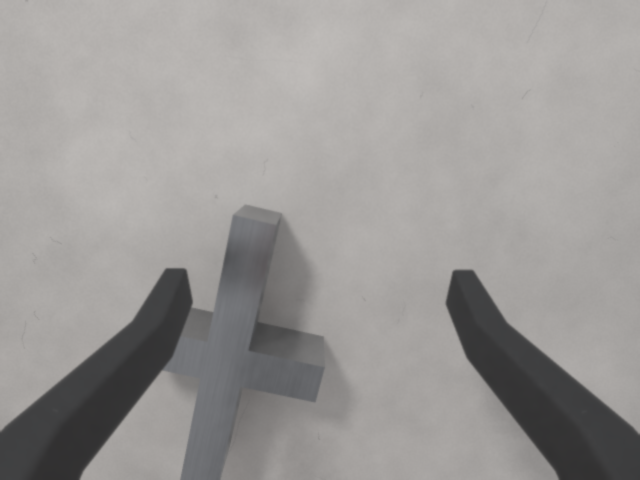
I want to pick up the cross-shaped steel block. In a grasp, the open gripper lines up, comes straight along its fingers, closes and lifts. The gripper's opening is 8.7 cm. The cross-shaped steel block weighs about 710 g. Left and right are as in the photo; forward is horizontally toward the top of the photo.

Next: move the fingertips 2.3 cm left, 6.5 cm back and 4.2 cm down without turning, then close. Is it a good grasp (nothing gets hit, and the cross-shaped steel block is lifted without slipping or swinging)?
Yes.

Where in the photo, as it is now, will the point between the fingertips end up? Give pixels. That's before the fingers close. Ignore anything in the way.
[269, 390]

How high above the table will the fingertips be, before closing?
0.9 cm

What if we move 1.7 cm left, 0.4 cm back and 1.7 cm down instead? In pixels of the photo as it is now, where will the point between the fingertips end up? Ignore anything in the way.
[274, 283]

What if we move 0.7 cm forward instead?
[319, 267]

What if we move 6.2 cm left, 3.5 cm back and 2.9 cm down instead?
[172, 345]

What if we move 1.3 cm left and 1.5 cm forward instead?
[280, 243]

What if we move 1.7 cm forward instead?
[319, 239]

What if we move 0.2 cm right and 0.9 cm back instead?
[325, 313]
